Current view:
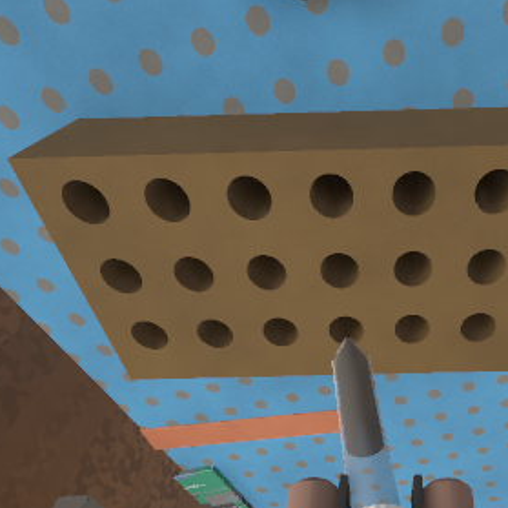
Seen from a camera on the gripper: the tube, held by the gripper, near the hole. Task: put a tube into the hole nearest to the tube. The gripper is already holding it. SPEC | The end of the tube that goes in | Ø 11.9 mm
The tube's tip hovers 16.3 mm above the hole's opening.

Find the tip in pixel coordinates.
(347, 341)
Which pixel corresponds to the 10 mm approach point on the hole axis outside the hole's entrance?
(344, 348)
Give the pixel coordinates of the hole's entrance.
(346, 330)
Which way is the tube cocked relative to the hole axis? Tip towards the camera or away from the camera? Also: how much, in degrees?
Towards, 1 degree
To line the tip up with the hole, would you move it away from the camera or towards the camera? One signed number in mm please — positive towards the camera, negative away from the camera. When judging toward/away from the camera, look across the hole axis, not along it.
-8
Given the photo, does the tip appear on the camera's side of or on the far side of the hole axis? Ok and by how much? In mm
Camera's side, 8 mm
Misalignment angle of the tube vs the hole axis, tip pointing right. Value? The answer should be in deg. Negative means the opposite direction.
-9
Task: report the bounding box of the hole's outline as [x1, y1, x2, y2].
[328, 316, 363, 344]
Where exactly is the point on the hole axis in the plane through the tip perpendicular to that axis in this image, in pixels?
(343, 359)
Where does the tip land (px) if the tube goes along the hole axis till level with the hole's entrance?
(350, 312)
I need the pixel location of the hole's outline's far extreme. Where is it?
(345, 344)
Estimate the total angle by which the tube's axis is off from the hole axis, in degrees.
9 degrees
